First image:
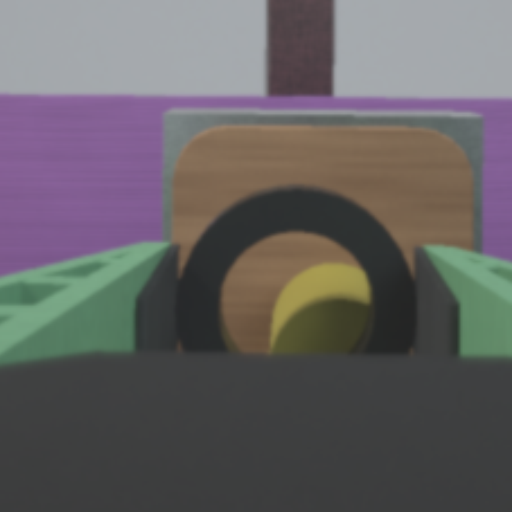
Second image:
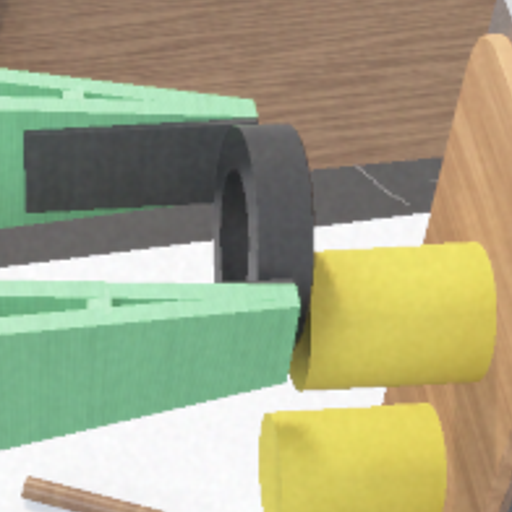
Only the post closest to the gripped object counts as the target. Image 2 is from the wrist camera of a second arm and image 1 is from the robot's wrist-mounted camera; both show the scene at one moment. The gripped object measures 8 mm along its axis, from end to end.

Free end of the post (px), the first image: (340, 370)
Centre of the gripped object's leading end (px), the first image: (295, 299)
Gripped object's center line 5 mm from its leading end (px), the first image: (296, 306)
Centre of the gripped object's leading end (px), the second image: (287, 239)
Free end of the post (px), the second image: (296, 322)
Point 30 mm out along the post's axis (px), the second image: (98, 332)
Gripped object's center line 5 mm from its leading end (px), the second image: (254, 240)
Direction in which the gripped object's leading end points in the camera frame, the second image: [1.00, -0.05, 0.04]
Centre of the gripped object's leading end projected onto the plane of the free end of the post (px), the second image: (298, 239)
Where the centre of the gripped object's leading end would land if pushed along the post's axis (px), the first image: (295, 297)
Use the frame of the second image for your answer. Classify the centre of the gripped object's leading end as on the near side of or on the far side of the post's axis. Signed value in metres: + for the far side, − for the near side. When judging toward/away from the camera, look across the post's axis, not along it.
-0.0027
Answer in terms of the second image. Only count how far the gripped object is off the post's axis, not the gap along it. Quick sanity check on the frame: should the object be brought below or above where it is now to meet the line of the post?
Below
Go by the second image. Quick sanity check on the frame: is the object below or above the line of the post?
Above
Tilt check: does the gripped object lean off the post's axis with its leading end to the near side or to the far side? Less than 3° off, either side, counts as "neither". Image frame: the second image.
neither
